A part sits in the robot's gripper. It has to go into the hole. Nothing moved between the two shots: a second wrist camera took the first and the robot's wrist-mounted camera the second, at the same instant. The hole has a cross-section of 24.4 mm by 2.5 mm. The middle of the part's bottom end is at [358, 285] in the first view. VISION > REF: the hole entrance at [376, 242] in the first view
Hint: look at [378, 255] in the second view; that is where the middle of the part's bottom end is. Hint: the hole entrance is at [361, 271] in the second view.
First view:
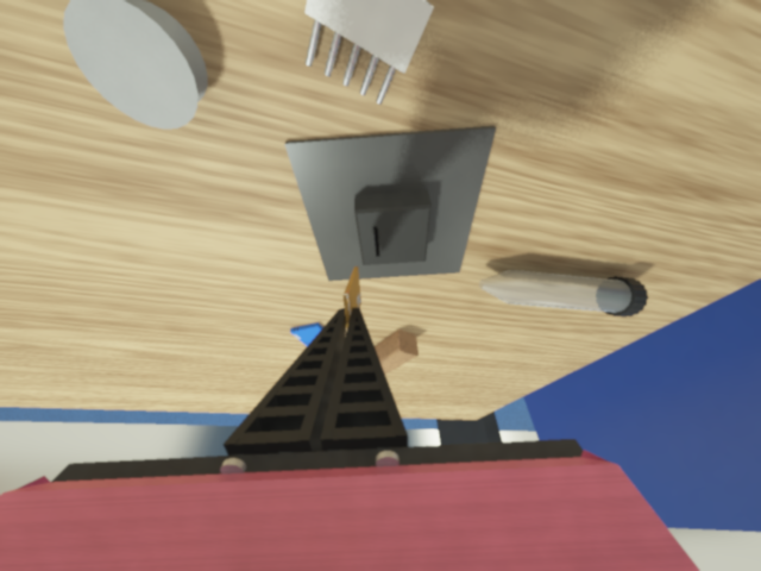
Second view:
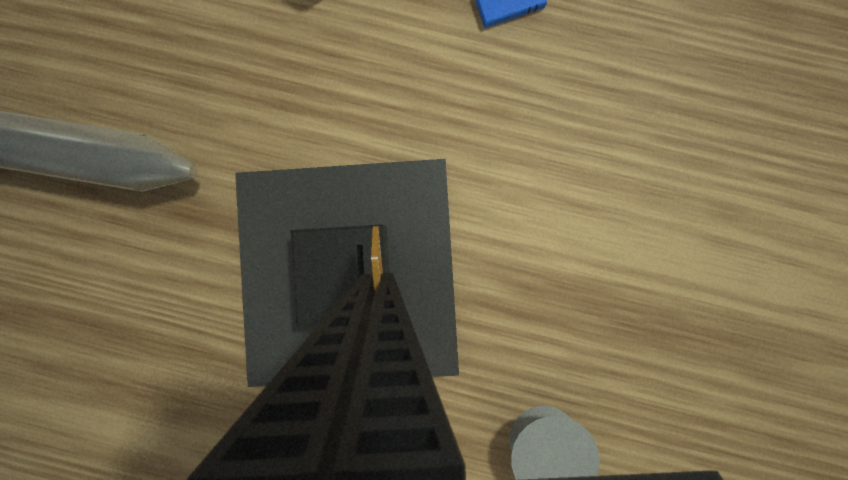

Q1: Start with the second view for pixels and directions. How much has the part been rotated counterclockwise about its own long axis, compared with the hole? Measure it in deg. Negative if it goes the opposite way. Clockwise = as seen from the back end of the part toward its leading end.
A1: 0

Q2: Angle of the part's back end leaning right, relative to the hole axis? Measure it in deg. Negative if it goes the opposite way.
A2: 7

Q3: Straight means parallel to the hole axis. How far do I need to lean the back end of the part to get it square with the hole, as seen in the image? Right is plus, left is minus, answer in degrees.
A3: -7°

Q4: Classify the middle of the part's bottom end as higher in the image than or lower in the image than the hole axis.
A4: Higher

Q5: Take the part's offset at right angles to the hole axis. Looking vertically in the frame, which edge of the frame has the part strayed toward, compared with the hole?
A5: The top edge

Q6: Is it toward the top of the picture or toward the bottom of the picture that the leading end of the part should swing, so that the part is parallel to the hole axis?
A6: Down

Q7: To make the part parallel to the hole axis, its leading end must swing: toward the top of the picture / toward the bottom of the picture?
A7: Down

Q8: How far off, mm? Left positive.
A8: -11.6 mm
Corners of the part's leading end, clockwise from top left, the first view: [354, 266], [358, 266], [361, 302], [358, 302]
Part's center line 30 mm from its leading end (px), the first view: [348, 315]
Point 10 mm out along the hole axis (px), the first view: [377, 253]
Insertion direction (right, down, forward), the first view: [-0.03, -0.77, 0.63]
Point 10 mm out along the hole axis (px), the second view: [357, 273]
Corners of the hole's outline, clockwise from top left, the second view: [356, 245], [362, 244], [365, 298], [360, 298]
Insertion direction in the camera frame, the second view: [0.02, 0.01, 1.00]
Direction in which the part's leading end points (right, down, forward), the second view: [-0.10, -0.36, 0.93]
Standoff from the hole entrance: 26.9 mm
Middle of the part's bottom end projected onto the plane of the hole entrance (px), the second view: [386, 253]
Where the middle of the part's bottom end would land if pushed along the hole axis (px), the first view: [358, 252]

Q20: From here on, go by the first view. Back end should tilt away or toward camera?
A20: away

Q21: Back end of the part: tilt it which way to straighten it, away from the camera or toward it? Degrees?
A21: Away from the camera, 21°
